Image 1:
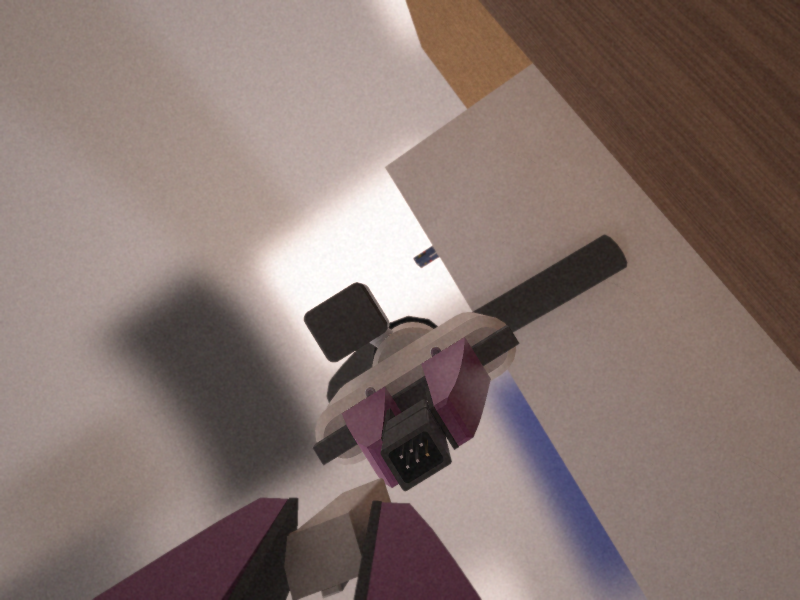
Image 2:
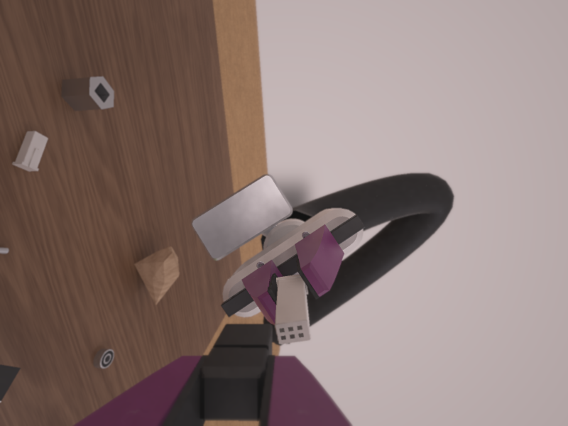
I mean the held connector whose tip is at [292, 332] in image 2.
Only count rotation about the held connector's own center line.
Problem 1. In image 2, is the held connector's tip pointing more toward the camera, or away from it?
toward
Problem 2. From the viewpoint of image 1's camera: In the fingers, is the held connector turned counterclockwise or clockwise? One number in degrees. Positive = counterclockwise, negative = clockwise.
+23
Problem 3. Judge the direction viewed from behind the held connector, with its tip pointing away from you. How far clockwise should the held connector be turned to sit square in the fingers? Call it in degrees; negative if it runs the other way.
+23
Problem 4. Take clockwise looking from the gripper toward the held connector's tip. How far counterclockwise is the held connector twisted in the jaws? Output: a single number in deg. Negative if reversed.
+23
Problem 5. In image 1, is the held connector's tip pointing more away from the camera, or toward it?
away
